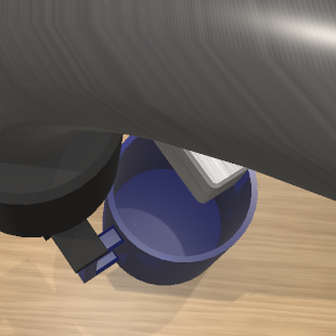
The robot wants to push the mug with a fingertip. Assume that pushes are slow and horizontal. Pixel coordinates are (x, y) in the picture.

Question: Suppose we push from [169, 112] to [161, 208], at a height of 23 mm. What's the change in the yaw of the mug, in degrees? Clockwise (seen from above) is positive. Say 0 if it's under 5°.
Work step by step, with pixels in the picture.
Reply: In the picture, it goes mostly down.
The center of mass is at [162, 215]. Projected to the push's height, it's at [159, 222].
The push's line passes through the center of mass.
Pushing down, through the center of mass, slides it with almost no turn.
Answer: 0
